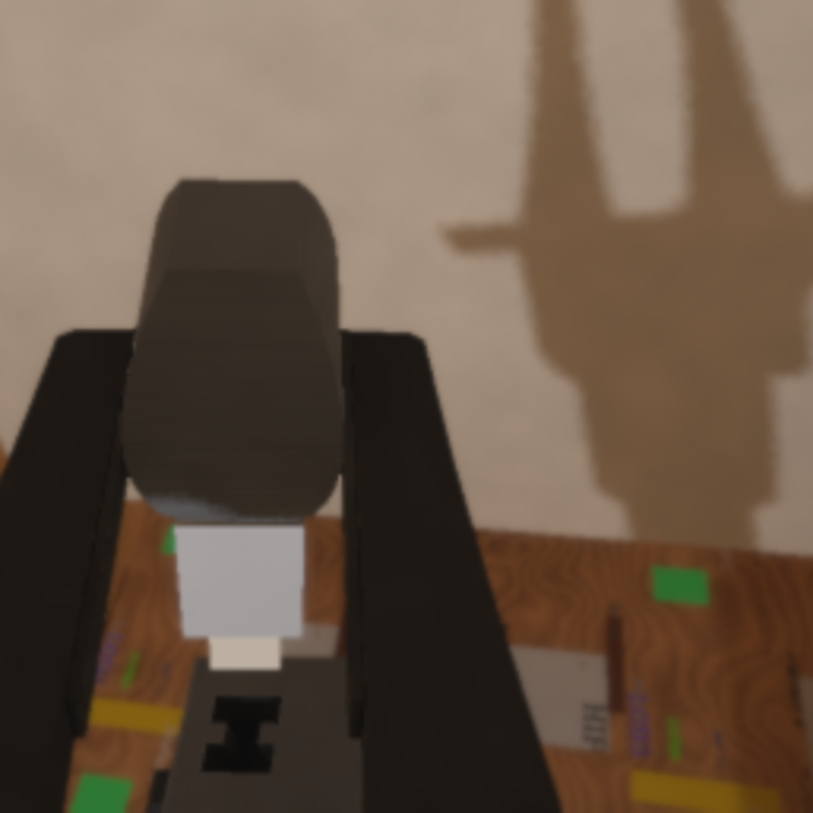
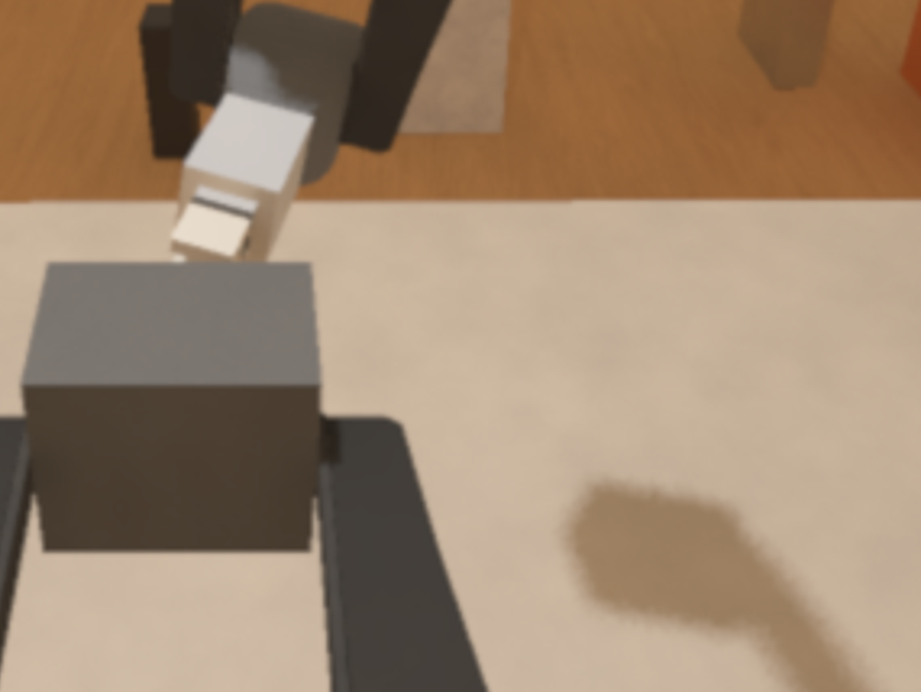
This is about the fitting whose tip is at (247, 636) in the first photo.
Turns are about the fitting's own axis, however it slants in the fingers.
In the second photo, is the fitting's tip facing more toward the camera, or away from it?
toward
